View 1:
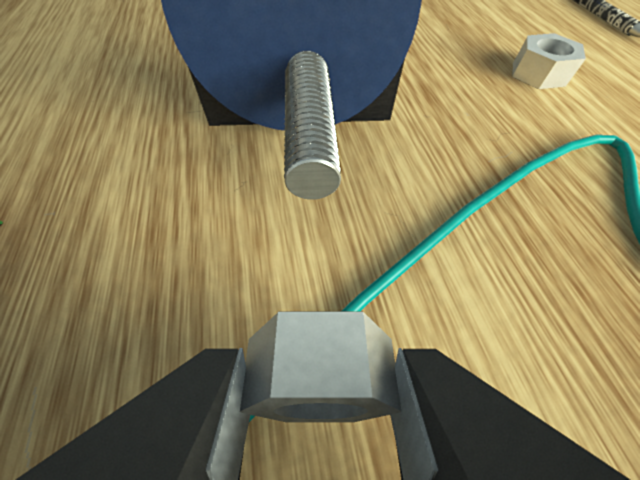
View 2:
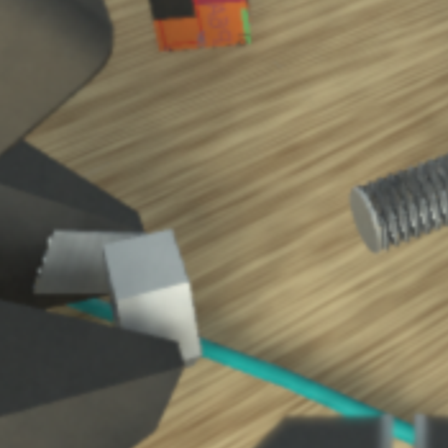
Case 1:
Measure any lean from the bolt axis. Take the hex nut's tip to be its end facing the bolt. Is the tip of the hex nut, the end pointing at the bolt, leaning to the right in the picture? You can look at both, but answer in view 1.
Yes
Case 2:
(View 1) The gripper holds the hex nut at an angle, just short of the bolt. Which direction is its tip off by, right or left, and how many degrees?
Right, 3 degrees
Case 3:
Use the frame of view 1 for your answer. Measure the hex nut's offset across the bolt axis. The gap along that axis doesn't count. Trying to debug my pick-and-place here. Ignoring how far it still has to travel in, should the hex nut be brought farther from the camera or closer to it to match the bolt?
Closer
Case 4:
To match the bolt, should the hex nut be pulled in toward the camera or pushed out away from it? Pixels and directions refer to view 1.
Pulled in
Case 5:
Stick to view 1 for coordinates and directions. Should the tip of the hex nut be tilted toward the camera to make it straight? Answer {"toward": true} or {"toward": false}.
{"toward": true}
